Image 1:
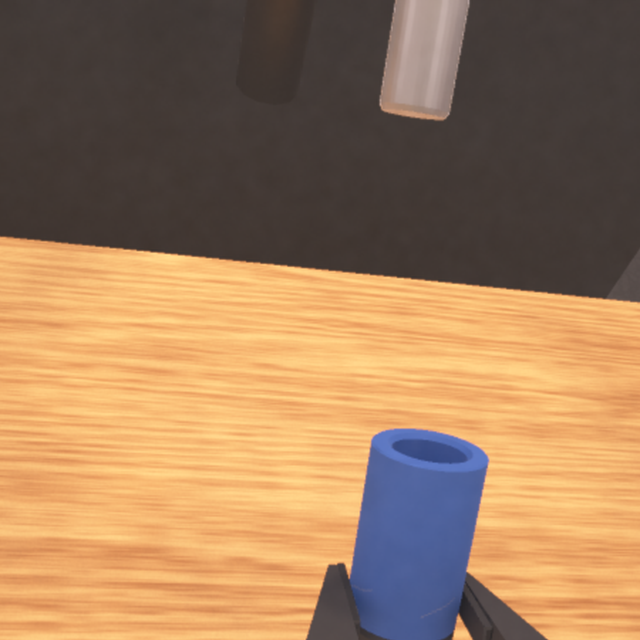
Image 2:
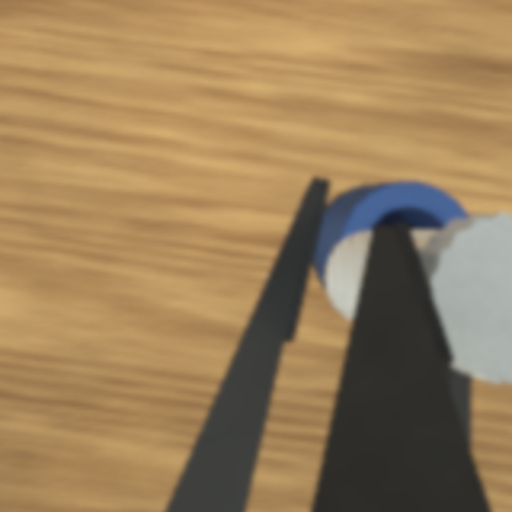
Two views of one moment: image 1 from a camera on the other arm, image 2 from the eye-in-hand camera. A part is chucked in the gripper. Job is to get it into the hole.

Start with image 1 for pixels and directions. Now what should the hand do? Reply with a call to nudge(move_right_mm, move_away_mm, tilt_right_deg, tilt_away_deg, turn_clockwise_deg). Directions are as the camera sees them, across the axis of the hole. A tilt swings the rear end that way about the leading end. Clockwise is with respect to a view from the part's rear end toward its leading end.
nudge(13.3, 8.1, -1, -1, 0)
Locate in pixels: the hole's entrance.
(430, 447)
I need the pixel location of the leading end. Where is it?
(413, 114)
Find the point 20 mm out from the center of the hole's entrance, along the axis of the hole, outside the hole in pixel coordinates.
(447, 352)
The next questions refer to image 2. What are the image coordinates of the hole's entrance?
(409, 253)
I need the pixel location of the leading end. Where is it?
(369, 277)
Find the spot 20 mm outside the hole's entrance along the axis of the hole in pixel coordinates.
(430, 256)
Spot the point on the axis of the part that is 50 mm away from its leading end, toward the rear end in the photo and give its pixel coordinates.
(441, 288)
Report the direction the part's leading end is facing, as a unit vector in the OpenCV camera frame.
[-0.13, 0.22, 0.97]
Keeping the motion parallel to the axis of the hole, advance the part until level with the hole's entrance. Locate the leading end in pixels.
(318, 263)
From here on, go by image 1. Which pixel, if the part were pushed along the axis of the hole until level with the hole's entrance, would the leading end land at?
(361, 449)
